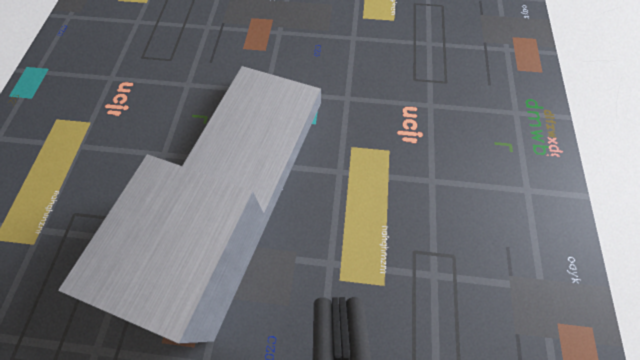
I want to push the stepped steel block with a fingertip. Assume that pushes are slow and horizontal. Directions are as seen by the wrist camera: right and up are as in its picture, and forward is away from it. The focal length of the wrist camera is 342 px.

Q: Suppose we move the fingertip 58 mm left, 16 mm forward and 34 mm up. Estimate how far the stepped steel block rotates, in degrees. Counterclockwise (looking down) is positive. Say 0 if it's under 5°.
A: -11

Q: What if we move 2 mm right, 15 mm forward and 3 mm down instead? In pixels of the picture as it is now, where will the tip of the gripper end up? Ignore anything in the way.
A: [341, 310]

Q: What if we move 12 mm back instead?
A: [340, 331]

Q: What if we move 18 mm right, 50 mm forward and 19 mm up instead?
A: [367, 243]

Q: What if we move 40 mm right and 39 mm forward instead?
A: [414, 286]

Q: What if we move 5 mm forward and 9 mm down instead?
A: [337, 334]
